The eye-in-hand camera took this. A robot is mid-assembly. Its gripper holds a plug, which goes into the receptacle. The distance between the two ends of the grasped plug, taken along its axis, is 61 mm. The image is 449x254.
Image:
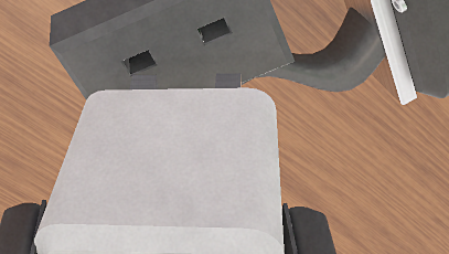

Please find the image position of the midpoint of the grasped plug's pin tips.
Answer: (186, 79)
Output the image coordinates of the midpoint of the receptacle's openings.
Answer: (176, 47)
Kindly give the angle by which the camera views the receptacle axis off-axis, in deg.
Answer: 37.6°
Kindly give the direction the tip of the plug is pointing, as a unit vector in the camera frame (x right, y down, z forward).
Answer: [0.14, -0.46, 0.88]
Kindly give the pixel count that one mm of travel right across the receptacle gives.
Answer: 3.7
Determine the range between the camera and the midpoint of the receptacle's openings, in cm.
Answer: 16.6 cm
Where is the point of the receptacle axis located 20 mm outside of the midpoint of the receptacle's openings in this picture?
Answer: (188, 97)
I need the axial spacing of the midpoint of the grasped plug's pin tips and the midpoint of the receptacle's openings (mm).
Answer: 7.1 mm
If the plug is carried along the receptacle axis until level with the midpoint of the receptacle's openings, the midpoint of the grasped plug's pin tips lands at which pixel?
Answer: (182, 62)
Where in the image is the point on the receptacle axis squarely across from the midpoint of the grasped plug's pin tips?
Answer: (180, 64)
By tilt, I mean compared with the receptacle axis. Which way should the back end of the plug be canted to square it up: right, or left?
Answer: It should be canted right.
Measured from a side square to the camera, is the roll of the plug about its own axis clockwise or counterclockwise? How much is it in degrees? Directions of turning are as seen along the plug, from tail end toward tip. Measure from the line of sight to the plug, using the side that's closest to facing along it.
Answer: Counterclockwise, 12.6°
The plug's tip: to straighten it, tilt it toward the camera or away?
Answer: Toward, by 6.3°.
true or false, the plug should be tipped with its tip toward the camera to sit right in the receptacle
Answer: true
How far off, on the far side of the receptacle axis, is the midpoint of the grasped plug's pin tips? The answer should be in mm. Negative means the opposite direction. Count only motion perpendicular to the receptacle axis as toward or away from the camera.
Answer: +5.5
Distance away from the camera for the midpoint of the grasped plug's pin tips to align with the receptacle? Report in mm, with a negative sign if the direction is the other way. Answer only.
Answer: -5.5
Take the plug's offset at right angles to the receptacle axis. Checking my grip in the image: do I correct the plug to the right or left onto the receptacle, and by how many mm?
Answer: Left, 0.7 mm
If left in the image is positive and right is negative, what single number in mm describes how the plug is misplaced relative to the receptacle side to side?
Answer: -0.7 mm
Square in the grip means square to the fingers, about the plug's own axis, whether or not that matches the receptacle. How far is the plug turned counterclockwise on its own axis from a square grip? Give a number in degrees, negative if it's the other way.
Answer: +6.9
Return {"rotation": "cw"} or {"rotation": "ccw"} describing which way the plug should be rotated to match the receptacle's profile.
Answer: {"rotation": "ccw"}
